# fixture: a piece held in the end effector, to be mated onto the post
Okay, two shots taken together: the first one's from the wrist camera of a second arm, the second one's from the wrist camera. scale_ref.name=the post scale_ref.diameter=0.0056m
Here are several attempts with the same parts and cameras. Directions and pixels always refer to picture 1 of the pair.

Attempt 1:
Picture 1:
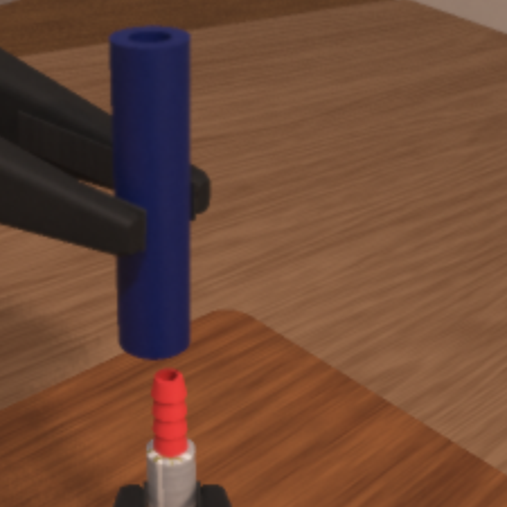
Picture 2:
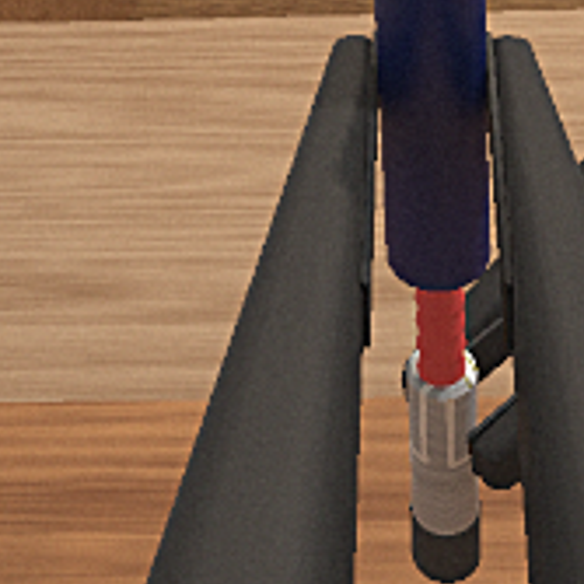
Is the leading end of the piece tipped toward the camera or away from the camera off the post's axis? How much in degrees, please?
Away, 0.3 deg

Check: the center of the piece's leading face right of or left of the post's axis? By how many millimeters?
Left, 2.0 mm

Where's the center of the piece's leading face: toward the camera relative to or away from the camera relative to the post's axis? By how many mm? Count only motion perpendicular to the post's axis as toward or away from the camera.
Away, 1.7 mm

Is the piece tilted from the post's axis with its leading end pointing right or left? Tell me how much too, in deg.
Left, 0.9 deg

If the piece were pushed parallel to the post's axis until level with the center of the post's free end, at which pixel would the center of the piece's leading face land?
[155, 370]

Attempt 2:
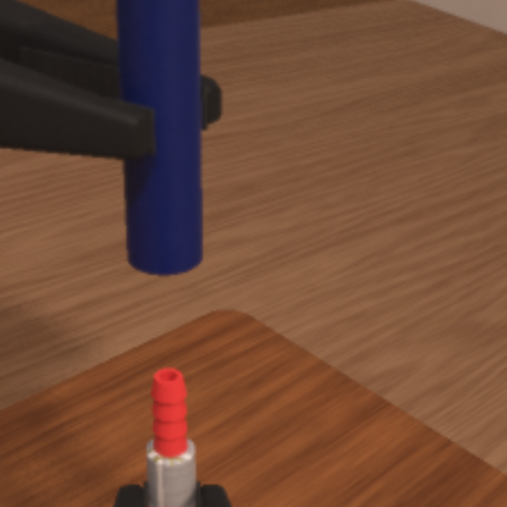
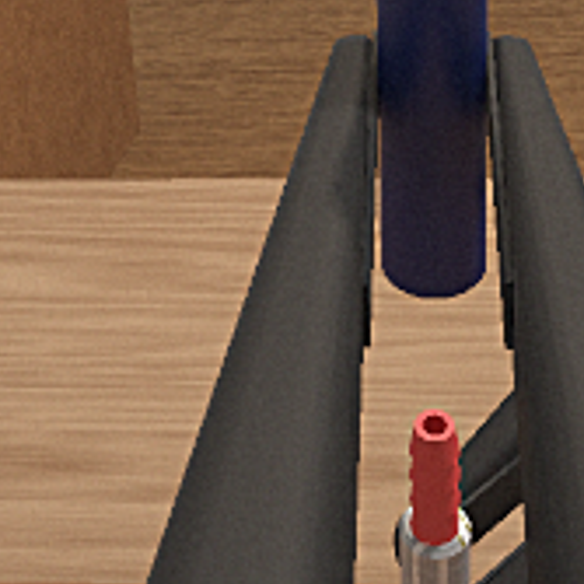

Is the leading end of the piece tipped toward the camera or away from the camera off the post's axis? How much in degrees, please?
0.0 deg

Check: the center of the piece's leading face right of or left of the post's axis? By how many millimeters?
0.0 mm

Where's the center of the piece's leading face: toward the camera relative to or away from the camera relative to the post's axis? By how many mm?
0.0 mm

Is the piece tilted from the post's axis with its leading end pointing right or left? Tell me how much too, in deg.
0.0 deg

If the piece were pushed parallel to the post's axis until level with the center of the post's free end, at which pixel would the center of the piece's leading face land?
[168, 376]

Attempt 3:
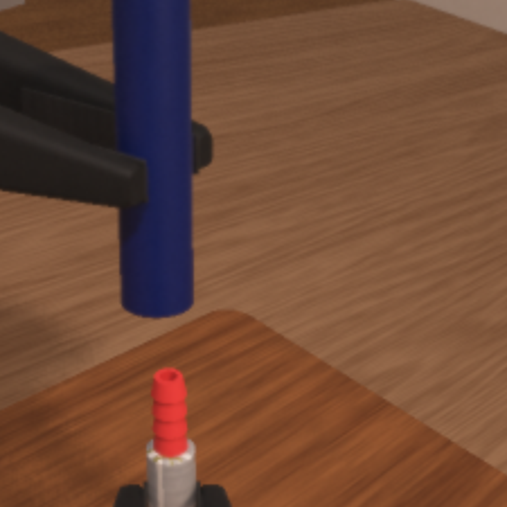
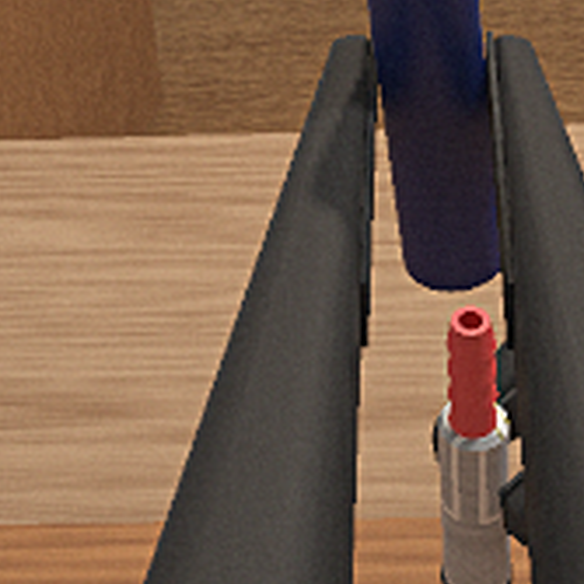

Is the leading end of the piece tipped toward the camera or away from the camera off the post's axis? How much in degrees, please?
Toward, 5.6 deg

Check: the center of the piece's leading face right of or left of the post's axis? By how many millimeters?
Left, 1.4 mm

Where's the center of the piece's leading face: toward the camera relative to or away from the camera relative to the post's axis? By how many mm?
Away, 3.2 mm

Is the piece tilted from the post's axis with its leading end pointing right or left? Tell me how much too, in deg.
Left, 0.6 deg

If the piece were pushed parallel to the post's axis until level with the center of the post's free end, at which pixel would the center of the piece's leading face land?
[159, 365]

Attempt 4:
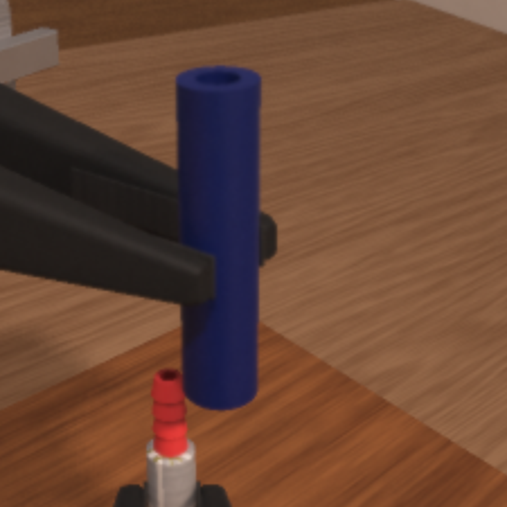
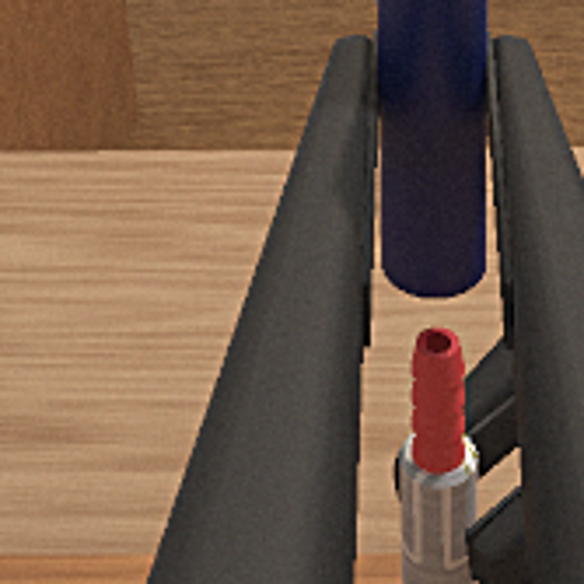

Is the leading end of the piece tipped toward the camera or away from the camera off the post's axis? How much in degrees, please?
0.0 deg

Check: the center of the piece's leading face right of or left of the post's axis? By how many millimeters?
Right, 7.7 mm

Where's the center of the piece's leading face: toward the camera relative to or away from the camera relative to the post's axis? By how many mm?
Toward, 5.7 mm

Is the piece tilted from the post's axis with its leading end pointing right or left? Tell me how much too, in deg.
0.0 deg

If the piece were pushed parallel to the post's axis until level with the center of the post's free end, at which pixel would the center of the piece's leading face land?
[219, 397]

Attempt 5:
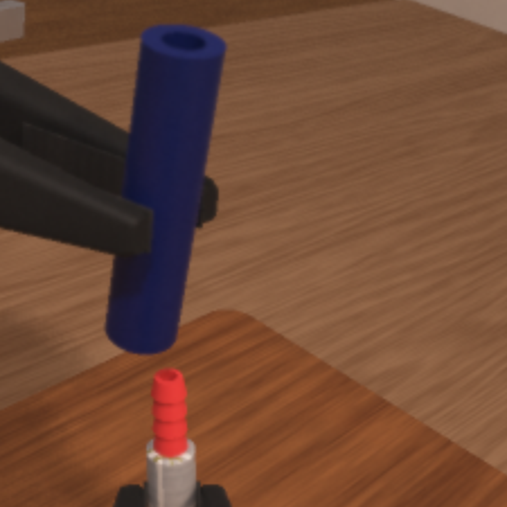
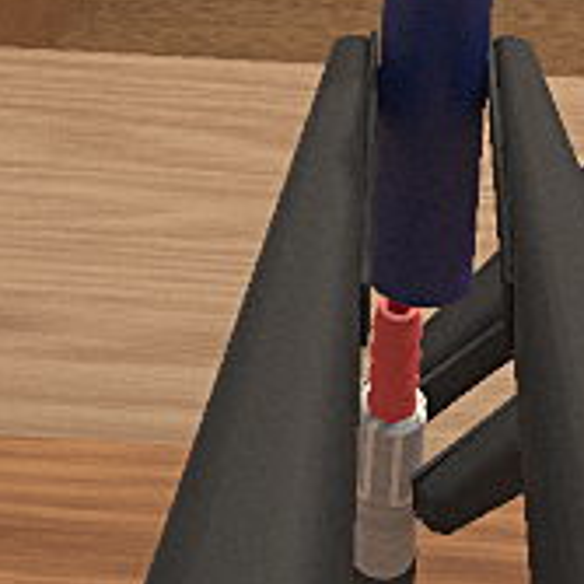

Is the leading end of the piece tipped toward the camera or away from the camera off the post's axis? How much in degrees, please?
Away, 7.5 deg

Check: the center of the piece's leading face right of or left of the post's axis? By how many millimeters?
Left, 4.0 mm

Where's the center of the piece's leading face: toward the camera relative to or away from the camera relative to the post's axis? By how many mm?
Away, 1.2 mm

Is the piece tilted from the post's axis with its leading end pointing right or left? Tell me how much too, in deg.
Left, 8.6 deg

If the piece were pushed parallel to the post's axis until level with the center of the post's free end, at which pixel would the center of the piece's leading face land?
[142, 372]
